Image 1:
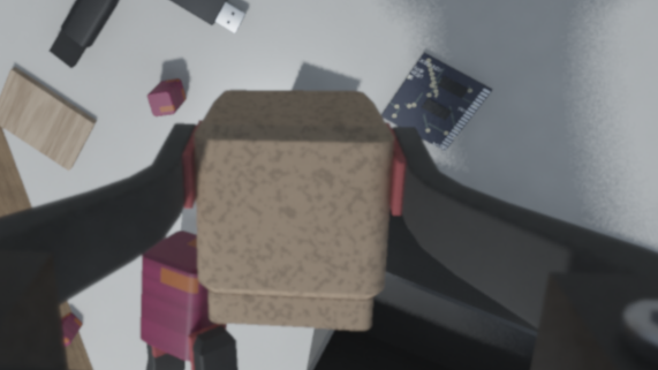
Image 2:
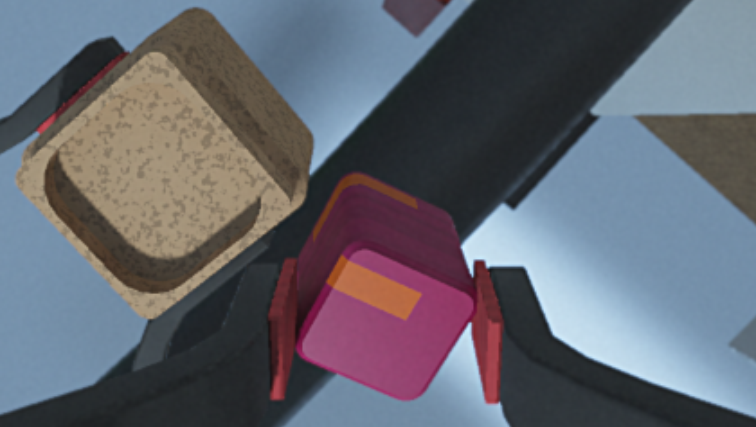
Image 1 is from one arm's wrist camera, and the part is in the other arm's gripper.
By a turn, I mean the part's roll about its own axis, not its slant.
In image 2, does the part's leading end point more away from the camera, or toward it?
Away
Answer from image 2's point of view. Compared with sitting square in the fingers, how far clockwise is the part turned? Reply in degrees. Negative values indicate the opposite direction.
28
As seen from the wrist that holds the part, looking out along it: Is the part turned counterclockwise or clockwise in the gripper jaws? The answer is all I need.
Clockwise
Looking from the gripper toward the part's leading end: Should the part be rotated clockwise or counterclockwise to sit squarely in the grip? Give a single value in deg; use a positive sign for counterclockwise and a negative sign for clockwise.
28
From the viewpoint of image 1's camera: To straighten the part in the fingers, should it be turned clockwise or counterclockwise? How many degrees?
Clockwise, 28°
